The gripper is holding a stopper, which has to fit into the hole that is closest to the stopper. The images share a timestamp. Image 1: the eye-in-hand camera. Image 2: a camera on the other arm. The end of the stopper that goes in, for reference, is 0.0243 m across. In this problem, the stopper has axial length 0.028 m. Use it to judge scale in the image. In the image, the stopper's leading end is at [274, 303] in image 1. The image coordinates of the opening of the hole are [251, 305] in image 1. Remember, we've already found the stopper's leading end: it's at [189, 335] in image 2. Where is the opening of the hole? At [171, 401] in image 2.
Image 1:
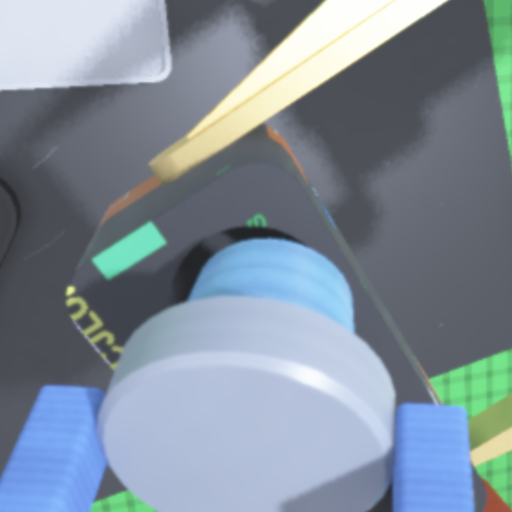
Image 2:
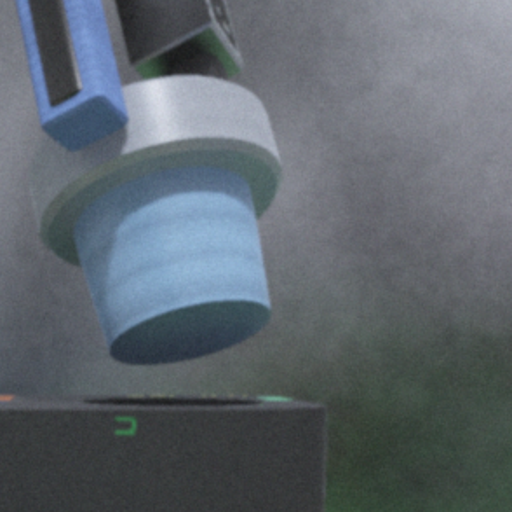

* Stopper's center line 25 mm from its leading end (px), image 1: [247, 444]
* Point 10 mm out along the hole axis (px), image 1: [254, 332]
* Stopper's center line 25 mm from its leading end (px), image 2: [150, 169]
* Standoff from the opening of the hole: 9.0 mm
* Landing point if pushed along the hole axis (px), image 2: [188, 403]
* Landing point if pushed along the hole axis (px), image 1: [270, 280]
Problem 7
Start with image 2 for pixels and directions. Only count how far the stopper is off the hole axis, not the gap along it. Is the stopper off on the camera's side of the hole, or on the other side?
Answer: the camera's side
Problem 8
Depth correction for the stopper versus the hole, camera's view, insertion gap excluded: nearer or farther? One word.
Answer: farther
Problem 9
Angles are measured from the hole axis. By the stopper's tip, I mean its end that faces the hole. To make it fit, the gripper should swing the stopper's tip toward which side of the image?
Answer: Left
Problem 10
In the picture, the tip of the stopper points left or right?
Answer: right
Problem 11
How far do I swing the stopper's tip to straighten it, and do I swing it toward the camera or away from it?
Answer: 17.6°, away from the camera
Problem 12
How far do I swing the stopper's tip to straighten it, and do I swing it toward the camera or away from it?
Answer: 17.6°, away from the camera
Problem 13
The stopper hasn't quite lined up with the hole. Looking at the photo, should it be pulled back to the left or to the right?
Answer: It should be pulled back to the left.
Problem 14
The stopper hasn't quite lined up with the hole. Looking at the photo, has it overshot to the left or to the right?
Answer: It has overshot to the right.
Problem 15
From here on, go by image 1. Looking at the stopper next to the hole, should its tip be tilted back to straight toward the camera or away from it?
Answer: Its tip should be tilted back away from the camera.
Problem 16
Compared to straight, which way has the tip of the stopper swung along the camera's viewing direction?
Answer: Toward the camera
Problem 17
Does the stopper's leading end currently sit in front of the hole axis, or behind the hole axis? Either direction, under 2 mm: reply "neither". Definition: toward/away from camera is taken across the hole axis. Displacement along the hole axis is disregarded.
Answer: In front
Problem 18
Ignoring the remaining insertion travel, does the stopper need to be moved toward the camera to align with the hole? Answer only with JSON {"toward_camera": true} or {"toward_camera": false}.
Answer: {"toward_camera": false}
